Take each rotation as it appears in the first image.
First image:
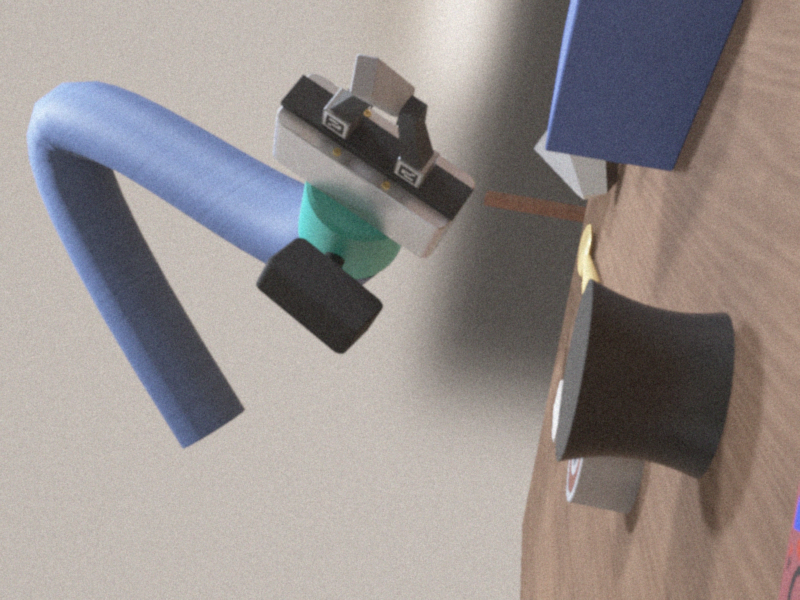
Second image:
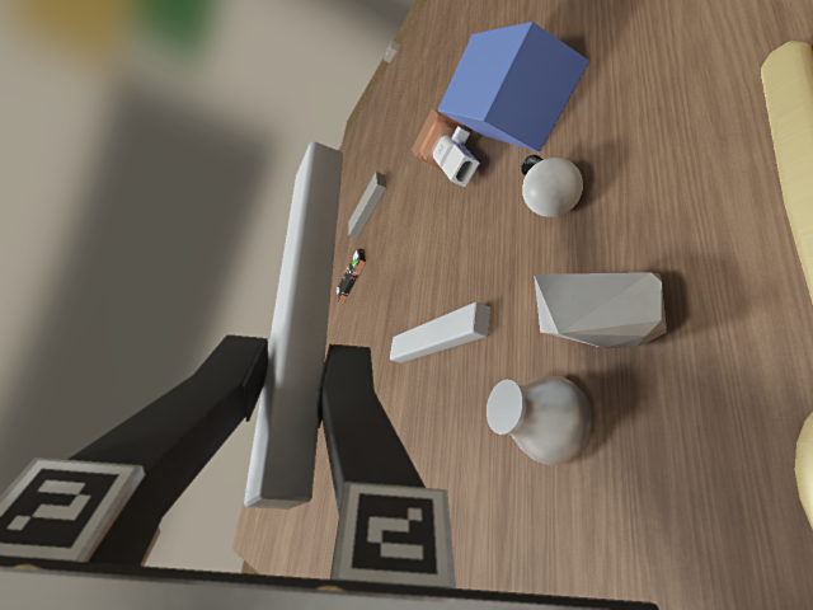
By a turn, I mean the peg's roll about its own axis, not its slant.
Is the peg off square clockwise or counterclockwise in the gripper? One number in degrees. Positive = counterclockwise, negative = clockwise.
22.5

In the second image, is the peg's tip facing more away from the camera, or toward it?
away

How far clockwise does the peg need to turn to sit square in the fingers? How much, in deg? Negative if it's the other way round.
22.5
